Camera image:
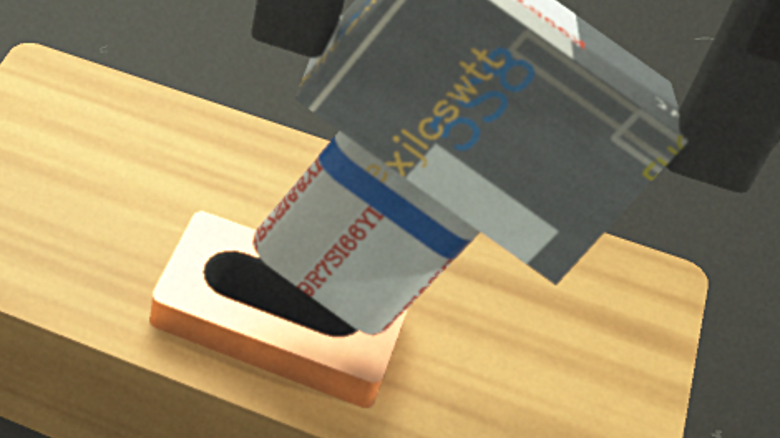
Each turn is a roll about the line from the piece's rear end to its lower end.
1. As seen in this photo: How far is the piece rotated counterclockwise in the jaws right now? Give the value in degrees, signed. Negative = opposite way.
6
